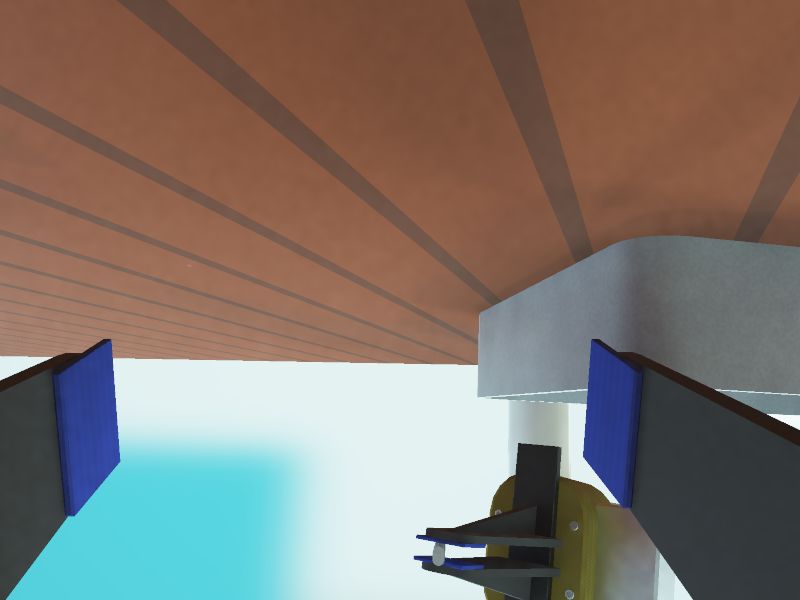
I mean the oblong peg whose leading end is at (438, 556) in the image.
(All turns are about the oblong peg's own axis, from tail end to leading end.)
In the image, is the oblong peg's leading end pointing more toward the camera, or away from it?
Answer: Toward

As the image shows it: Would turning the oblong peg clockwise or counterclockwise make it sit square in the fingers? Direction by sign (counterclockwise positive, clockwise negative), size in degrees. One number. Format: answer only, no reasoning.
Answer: -5

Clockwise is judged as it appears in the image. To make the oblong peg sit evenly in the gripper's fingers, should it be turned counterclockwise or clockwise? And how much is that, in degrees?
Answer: Clockwise, 5°
